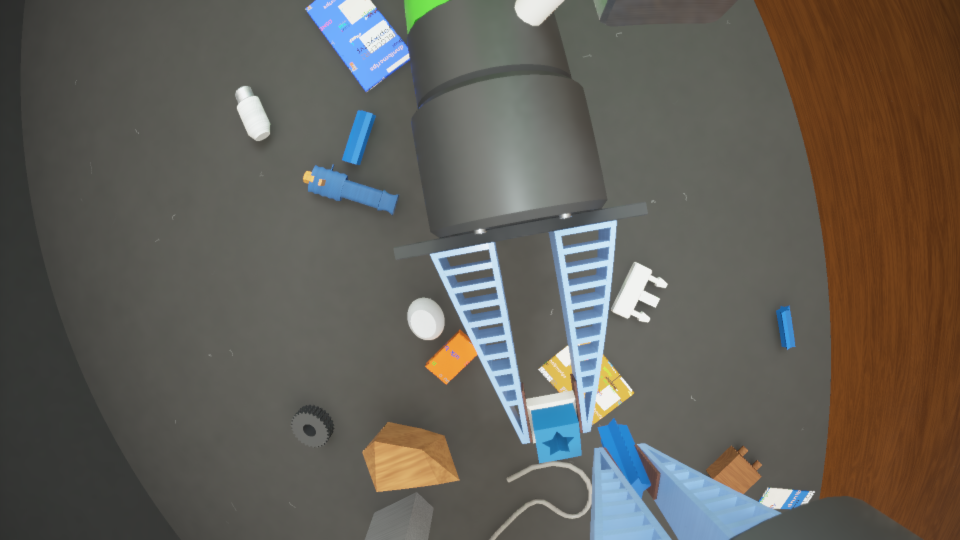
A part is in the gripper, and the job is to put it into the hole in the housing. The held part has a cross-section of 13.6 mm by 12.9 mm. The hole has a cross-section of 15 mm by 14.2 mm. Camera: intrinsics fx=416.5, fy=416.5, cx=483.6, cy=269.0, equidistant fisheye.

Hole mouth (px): [558, 443]
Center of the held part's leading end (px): [611, 430]
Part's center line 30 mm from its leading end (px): [629, 477]
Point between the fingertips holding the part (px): [618, 457]
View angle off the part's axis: 43°
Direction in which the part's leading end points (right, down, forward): [0.01, -0.30, 0.95]
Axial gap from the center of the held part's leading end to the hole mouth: 2.4 mm
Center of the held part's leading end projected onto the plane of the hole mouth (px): [610, 426]

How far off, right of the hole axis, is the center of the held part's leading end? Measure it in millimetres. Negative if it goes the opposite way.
24.3

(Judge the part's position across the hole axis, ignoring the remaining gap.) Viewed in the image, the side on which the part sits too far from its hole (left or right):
Right

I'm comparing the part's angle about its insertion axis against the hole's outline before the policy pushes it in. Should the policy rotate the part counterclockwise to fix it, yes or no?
Yes.

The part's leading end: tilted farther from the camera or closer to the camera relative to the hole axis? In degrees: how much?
0°

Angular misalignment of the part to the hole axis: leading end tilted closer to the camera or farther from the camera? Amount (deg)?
0°

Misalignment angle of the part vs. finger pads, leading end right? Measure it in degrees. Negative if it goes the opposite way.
0
